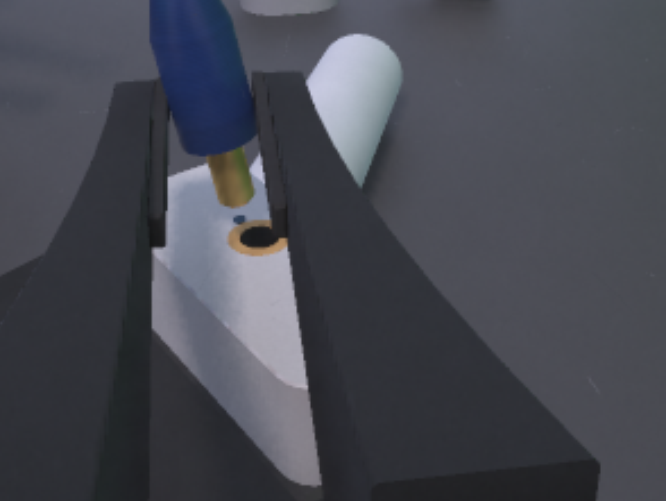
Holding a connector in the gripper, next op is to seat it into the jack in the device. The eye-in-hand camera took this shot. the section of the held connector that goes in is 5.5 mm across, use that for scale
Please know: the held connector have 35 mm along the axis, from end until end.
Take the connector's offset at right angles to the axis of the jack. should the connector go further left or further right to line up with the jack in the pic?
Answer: further right
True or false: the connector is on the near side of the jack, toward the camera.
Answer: True
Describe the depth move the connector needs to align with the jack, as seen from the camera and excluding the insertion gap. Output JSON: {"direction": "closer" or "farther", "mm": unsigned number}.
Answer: {"direction": "farther", "mm": 4.0}
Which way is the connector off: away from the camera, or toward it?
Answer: toward
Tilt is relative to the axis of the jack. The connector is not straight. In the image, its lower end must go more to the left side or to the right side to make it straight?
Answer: left
